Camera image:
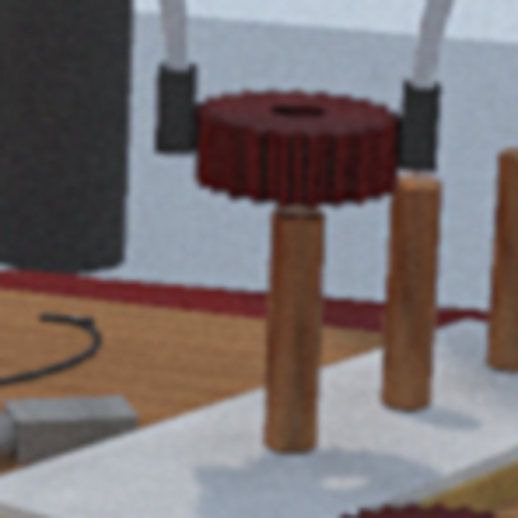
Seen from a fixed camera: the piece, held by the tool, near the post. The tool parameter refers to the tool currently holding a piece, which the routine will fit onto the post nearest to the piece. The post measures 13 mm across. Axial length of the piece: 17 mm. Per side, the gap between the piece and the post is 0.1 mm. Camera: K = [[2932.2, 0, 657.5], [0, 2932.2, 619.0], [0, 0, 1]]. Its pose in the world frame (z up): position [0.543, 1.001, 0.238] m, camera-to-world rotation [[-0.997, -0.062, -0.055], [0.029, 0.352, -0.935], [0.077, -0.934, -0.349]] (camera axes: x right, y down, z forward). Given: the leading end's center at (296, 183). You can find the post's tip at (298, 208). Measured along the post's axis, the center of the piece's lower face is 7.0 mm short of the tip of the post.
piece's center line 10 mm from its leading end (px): (297, 139)
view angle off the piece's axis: 76°
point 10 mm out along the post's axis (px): (300, 165)
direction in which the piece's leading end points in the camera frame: [-0.07, 0.92, 0.38]
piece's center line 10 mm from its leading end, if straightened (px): (297, 139)
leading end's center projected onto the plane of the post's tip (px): (295, 213)

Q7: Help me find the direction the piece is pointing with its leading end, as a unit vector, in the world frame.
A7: [-0.01, -0.03, -1.00]

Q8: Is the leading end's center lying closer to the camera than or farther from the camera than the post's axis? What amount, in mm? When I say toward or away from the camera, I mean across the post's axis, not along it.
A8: Can't tell exactly from this view: probably between 15.0 mm closer and 0.0 mm. A closer look or another angle would help.

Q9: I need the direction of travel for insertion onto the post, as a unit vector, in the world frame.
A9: [0.00, 0.00, -1.00]

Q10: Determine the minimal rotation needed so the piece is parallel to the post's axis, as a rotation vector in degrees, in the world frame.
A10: [2, 0, 0]
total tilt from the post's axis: 2°
